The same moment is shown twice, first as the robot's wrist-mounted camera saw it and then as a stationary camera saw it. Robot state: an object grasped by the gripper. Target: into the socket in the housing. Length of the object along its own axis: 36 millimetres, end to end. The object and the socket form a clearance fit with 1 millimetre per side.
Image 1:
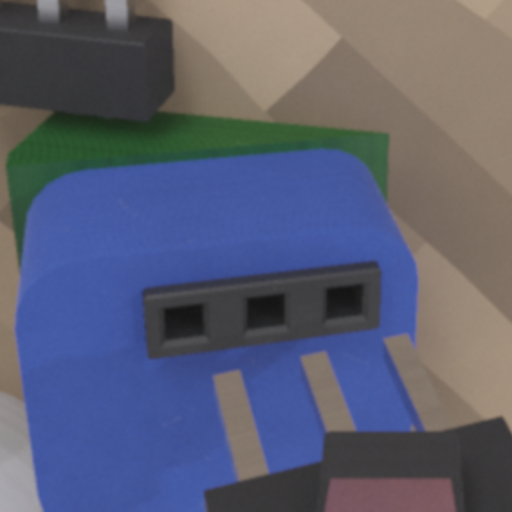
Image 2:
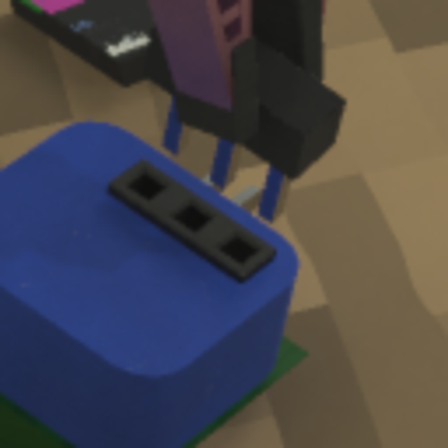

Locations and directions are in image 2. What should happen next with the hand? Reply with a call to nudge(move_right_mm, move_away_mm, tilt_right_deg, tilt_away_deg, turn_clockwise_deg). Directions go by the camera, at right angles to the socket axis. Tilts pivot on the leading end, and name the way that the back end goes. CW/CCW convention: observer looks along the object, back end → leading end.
nudge(-4.1, 2.0, -1, 7, 2)

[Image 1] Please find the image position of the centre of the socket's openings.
[266, 314]

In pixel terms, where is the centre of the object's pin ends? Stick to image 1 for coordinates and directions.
[313, 363]

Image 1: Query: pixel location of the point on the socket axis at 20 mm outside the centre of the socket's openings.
[288, 403]

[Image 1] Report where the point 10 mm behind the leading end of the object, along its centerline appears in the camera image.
[332, 416]

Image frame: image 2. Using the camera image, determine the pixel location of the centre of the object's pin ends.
[222, 180]

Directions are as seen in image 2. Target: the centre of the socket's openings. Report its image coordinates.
[192, 215]

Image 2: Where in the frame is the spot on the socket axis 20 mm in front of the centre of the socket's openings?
[208, 143]

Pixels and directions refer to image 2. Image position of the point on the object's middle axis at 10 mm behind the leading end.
[229, 148]

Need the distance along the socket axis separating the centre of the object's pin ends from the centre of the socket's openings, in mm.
13.1 mm

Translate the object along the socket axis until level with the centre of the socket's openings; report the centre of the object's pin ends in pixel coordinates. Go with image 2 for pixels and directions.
[211, 226]

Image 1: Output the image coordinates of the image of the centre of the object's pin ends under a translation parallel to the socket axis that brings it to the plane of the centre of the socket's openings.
[297, 308]

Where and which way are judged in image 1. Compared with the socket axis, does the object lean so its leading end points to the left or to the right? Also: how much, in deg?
Left, 3°

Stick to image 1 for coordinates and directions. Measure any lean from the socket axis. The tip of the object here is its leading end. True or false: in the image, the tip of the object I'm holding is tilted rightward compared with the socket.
False
